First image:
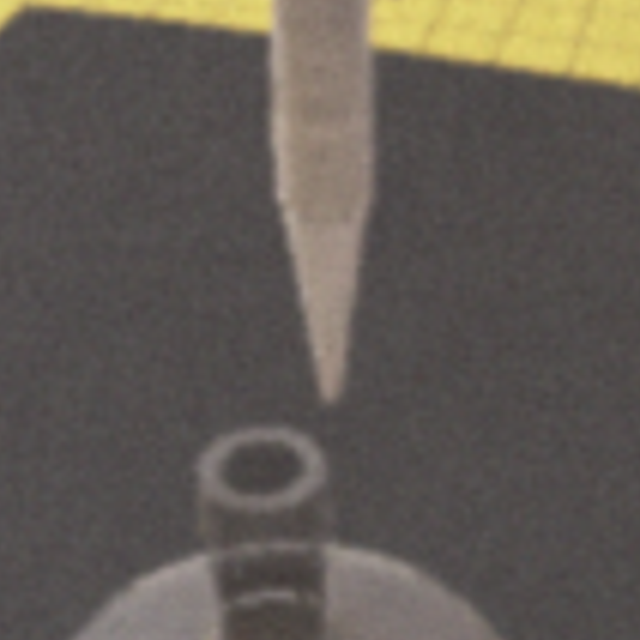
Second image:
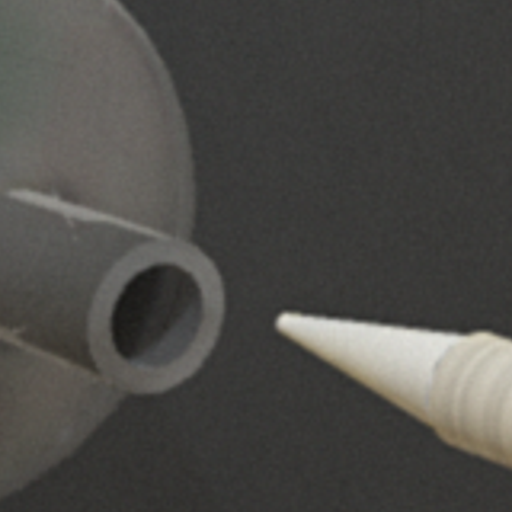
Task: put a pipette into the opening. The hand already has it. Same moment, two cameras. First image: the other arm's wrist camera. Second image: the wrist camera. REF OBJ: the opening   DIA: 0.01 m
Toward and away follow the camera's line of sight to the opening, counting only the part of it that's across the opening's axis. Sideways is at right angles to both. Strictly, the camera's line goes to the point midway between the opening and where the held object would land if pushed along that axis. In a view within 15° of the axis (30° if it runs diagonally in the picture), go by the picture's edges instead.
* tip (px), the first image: (331, 396)
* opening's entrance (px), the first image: (261, 467)
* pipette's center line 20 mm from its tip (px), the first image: (326, 245)
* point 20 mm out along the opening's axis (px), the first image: (252, 323)
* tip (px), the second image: (284, 323)
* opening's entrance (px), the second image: (157, 316)
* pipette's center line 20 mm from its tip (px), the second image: (423, 372)
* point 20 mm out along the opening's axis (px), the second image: (288, 365)
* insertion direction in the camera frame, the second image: [-0.74, -0.12, 0.66]
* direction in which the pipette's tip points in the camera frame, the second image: [-0.74, -0.12, 0.66]
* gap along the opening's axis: 7.7 mm
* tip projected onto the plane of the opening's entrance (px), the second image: (235, 306)
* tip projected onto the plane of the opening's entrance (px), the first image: (333, 449)
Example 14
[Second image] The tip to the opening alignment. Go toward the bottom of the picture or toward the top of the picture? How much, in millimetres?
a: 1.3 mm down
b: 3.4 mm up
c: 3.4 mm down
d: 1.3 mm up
c
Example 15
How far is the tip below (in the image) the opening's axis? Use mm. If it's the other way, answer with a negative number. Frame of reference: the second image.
-3.4
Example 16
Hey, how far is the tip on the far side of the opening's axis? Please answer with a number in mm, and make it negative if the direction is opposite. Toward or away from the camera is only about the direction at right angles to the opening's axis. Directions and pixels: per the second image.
8.0
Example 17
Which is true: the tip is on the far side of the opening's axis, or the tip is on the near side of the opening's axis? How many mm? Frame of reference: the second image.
far side, 8.0 mm
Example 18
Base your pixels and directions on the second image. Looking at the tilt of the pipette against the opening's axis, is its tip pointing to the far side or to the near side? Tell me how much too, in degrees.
0.0 deg
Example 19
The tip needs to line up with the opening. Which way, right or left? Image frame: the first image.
left
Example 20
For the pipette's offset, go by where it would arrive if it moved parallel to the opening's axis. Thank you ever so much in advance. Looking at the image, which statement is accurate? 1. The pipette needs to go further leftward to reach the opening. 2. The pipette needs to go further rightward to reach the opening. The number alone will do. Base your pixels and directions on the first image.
1
